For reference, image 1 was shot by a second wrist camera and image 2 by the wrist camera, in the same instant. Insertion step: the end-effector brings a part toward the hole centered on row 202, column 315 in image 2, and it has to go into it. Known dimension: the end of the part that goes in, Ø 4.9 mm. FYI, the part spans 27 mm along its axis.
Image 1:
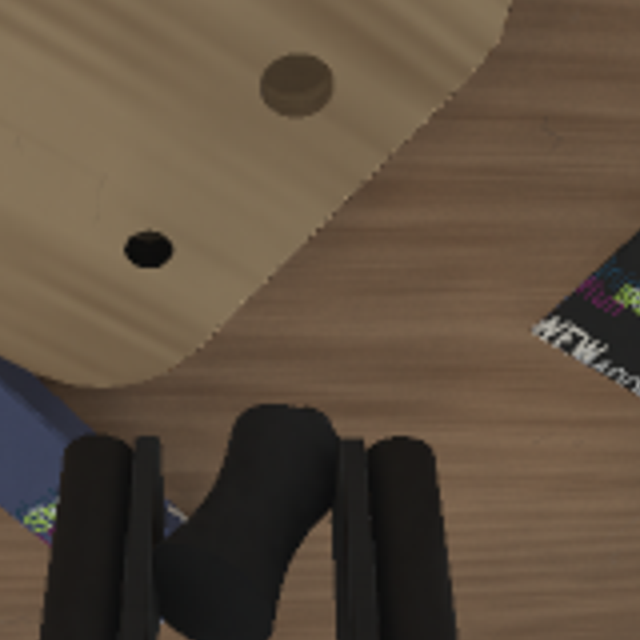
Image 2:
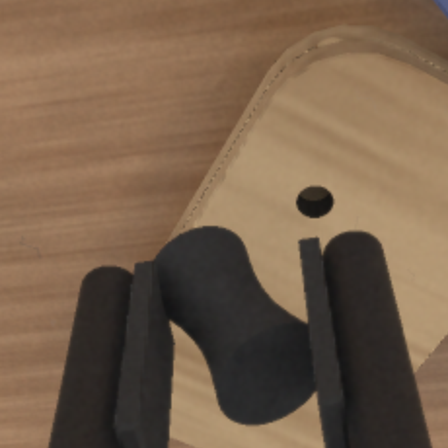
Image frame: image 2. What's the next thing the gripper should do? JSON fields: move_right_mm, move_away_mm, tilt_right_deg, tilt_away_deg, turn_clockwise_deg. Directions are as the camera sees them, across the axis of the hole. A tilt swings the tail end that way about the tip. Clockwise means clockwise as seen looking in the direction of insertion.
{"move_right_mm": 18.3, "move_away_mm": 4.3, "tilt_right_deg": -27, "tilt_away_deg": 0, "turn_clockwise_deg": 0}
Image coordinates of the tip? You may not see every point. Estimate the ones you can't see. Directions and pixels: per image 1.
(312, 424)
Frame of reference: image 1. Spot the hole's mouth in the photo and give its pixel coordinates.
(148, 250)
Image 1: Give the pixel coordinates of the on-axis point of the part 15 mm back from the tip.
(255, 517)
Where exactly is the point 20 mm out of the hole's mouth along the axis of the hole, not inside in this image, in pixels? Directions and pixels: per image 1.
(146, 373)
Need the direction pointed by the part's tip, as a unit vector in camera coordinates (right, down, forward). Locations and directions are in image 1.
[0.43, -0.59, 0.68]
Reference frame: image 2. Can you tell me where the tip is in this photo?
(180, 251)
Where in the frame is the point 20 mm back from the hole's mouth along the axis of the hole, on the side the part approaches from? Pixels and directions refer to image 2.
(320, 280)
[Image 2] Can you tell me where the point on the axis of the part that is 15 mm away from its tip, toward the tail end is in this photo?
(229, 316)
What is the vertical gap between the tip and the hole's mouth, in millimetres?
21 mm
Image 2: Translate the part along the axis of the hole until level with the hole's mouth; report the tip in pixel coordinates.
(191, 172)
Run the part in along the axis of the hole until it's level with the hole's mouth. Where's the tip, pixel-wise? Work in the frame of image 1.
(297, 296)
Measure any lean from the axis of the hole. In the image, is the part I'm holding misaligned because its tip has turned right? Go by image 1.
Yes
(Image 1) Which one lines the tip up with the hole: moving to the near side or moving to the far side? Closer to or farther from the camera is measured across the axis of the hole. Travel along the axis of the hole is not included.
Near side
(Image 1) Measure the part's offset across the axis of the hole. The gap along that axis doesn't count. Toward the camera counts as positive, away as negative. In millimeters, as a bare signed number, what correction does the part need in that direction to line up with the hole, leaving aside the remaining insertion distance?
8
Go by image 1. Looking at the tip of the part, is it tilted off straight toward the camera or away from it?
Away
